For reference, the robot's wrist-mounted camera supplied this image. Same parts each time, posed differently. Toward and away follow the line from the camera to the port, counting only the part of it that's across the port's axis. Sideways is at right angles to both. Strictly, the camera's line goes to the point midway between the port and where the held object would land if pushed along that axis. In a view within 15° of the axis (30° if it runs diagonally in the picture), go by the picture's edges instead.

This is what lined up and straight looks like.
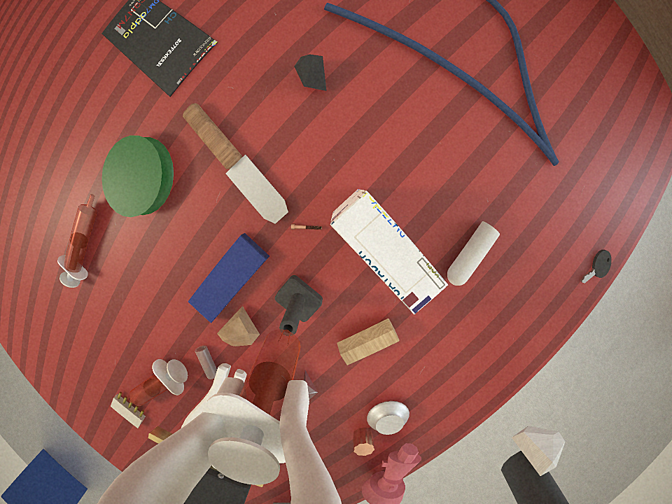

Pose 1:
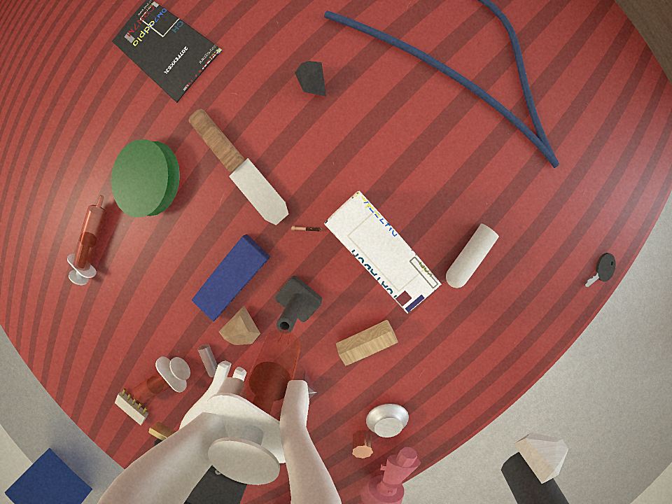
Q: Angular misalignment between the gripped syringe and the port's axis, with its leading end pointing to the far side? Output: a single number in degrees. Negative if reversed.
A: 0
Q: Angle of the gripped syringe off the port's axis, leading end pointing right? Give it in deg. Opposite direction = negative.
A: -3
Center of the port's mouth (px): (284, 326)
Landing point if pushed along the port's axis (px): (289, 326)

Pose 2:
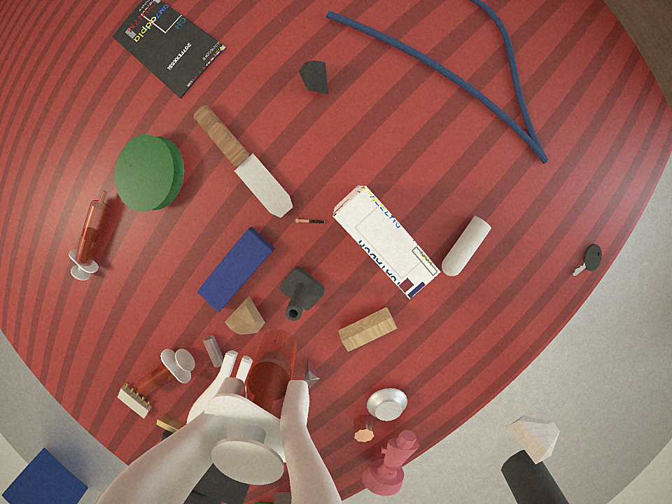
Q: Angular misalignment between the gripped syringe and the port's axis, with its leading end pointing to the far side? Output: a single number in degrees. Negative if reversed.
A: 1
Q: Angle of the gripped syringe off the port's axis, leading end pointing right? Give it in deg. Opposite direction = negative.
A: -2
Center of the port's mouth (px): (293, 313)
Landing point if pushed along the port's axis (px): (288, 317)

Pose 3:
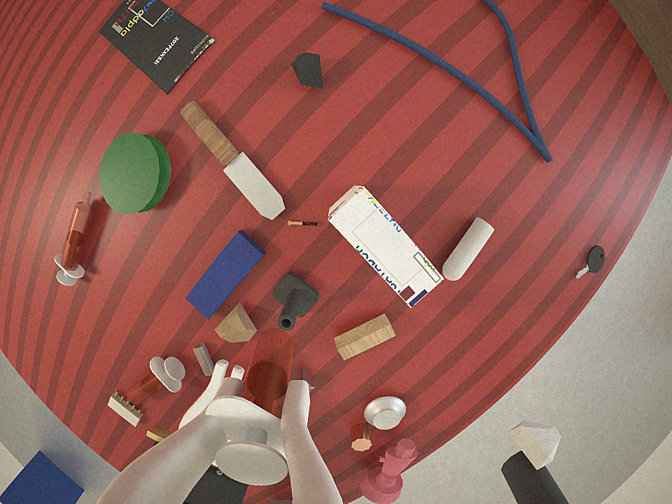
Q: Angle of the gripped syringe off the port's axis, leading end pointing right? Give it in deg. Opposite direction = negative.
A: -3
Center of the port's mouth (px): (286, 323)
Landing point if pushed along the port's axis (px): (280, 325)

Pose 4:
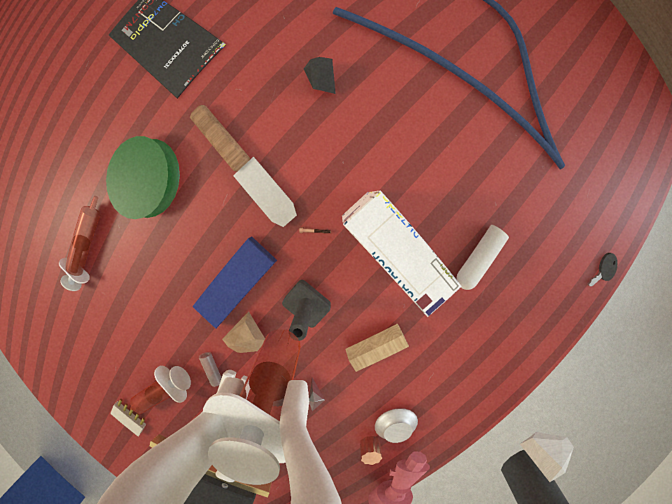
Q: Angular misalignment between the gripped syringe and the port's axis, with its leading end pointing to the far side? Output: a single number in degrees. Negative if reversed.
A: -2
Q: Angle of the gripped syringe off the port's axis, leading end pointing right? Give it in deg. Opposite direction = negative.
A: -1
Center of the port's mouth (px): (297, 333)
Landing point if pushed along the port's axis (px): (286, 332)
